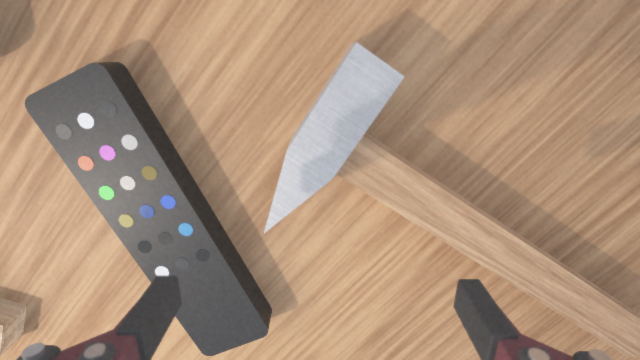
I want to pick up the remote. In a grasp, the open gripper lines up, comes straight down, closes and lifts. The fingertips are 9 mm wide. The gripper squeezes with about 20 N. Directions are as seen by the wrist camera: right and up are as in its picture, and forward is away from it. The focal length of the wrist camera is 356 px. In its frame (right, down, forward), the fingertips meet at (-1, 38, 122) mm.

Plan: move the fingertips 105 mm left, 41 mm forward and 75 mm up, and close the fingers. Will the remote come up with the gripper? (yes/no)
yes

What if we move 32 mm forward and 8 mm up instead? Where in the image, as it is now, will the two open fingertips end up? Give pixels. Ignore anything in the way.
(209, 248) and (427, 250)
